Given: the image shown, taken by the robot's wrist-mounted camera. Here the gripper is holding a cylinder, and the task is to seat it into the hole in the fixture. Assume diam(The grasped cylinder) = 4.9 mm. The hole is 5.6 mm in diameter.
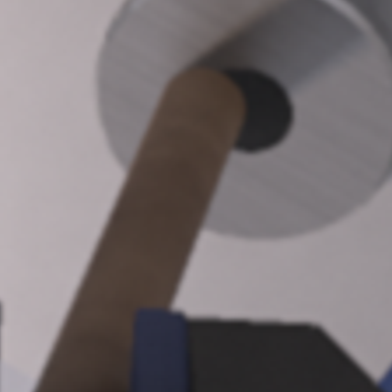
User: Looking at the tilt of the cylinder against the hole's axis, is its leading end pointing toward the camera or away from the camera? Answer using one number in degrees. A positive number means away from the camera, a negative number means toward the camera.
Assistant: 0
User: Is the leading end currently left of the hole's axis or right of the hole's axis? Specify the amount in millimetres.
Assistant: left, 2.4 mm
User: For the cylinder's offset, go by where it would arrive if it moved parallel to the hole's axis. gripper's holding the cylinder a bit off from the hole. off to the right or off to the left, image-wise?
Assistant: to the left
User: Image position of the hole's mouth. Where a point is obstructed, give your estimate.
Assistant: [245, 110]
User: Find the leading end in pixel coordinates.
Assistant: [202, 105]
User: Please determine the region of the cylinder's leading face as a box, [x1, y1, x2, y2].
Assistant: [160, 68, 244, 143]
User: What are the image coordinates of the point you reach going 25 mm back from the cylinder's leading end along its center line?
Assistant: [102, 352]
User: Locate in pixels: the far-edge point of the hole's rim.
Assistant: [230, 149]
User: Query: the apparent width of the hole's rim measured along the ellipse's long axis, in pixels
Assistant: 98 px
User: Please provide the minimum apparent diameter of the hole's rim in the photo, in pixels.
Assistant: 84 px
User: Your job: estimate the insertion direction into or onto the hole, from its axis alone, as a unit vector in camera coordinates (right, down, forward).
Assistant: [0.26, -0.59, 0.77]
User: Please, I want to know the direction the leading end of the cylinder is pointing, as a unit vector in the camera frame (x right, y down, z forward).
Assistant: [0.26, -0.59, 0.77]
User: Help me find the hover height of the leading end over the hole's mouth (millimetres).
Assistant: 0.2 mm
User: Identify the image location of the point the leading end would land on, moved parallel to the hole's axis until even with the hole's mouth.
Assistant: [203, 104]
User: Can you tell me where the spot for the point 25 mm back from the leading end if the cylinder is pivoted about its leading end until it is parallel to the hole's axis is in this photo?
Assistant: [102, 352]
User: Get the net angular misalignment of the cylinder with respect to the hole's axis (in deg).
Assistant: 0°
